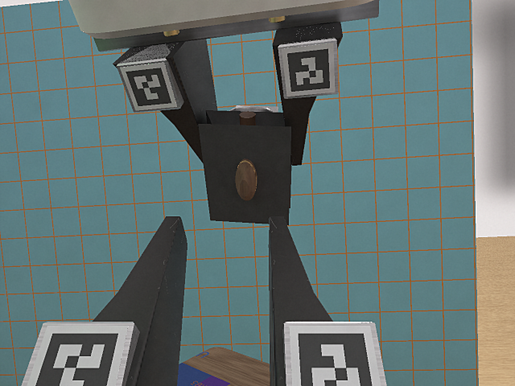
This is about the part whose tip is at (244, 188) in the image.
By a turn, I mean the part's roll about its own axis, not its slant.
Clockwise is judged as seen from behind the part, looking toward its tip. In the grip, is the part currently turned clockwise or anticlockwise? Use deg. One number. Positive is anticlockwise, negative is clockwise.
7

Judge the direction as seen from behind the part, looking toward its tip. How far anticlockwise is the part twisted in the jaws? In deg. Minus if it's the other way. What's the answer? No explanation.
7

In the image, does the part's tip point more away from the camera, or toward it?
Toward

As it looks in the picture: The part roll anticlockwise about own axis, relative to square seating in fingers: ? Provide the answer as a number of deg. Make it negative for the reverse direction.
-7

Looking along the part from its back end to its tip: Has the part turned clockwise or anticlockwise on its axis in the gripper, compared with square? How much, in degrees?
7° anticlockwise
